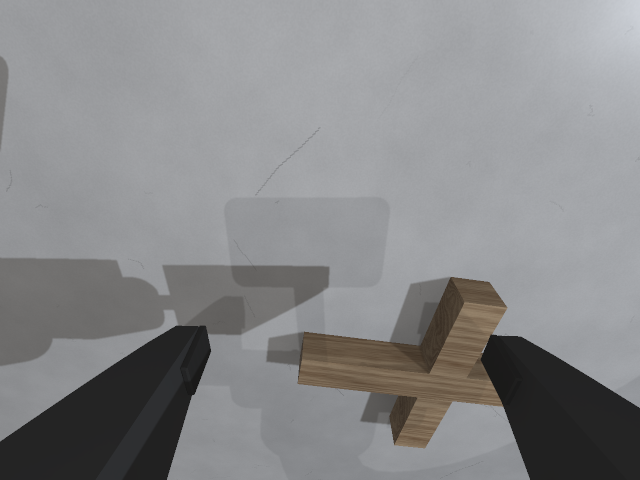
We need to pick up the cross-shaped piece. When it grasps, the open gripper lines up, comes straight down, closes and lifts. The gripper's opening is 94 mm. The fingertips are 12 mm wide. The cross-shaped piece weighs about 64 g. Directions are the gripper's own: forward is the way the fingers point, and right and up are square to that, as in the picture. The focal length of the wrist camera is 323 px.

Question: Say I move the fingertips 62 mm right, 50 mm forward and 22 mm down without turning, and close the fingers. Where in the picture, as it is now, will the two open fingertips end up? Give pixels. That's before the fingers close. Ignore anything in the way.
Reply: (367, 297) and (553, 303)

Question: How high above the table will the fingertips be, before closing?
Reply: 8 mm

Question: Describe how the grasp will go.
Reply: It's held firmly, and lifts cleanly.
